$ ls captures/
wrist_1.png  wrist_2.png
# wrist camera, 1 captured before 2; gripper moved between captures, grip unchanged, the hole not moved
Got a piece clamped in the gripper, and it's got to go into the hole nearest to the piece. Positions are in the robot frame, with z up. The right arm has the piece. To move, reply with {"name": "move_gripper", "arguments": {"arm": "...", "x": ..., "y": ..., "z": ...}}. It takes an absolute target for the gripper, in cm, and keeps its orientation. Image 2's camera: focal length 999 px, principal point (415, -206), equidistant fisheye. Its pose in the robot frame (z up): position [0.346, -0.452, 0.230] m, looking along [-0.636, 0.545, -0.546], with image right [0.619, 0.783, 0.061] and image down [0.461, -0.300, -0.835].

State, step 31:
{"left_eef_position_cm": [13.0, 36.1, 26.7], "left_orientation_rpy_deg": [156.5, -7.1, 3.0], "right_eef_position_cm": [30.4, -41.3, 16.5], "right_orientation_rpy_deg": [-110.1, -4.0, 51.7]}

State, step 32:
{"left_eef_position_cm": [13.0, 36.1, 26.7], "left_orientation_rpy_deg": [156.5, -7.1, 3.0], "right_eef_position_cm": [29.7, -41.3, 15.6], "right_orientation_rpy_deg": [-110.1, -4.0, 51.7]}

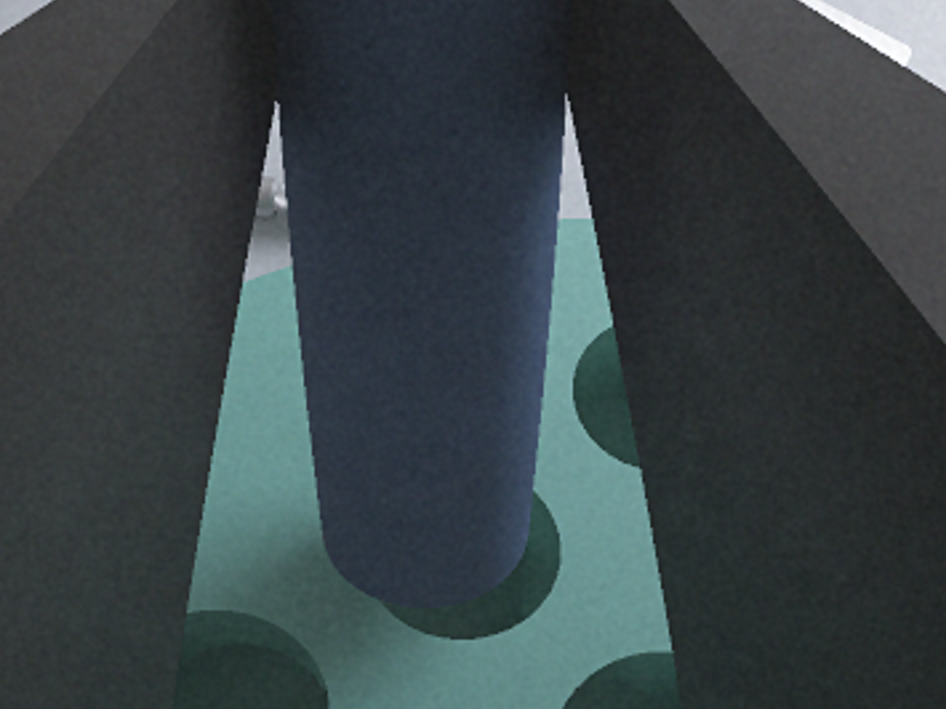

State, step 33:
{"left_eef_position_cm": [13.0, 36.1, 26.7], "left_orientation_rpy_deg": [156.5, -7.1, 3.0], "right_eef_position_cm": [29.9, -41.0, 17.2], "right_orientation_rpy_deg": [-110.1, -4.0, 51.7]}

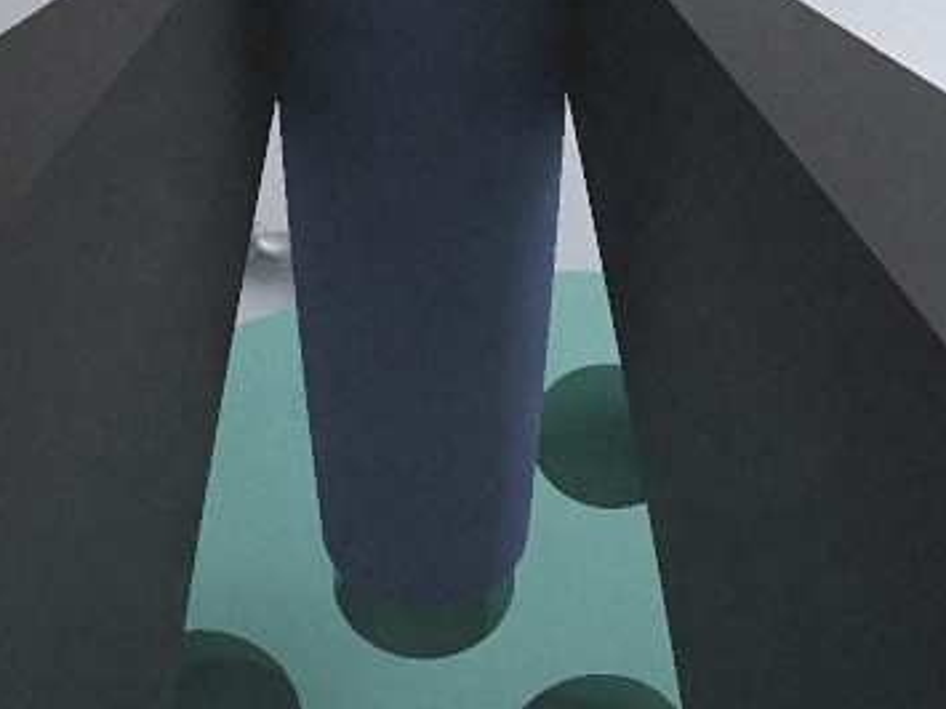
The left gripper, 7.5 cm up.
{"name": "move_gripper", "arguments": {"arm": "left", "x": 13.0, "y": 36.1, "z": 34.2}}
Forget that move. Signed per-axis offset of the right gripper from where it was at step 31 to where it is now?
[-0.5, 0.3, 0.7]
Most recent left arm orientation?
[156.5, -7.1, 3.0]
